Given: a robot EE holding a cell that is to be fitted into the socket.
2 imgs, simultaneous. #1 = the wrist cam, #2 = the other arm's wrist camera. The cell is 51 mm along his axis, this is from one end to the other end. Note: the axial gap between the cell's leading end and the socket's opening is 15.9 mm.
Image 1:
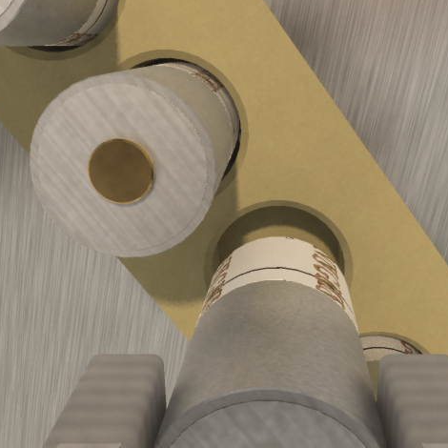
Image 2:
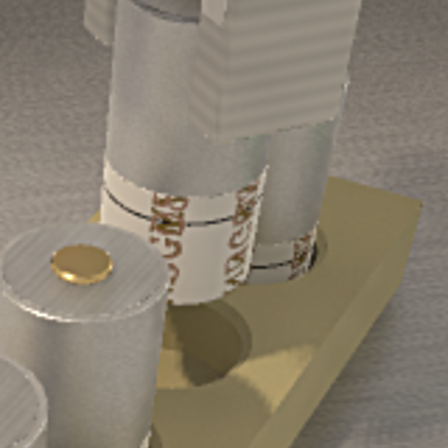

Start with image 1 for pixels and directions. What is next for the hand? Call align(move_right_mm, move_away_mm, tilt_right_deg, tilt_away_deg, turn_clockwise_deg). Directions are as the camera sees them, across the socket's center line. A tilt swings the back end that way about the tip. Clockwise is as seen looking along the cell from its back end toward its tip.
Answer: align(-0.1, 0.3, 1, 1, 0)
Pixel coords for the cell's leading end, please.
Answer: (278, 303)
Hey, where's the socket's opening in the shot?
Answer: (278, 272)
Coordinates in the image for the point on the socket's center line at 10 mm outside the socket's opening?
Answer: (278, 291)
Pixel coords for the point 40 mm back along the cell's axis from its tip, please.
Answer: (271, 440)
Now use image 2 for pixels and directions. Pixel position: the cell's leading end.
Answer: (172, 260)
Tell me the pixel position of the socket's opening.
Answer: (164, 333)
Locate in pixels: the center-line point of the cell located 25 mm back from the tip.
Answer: (188, 132)
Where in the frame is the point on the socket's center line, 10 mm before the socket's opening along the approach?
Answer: (170, 288)
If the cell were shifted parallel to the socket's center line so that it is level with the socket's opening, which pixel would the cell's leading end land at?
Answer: (162, 333)
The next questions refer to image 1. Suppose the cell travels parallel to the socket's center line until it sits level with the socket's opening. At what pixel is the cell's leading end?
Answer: (278, 271)
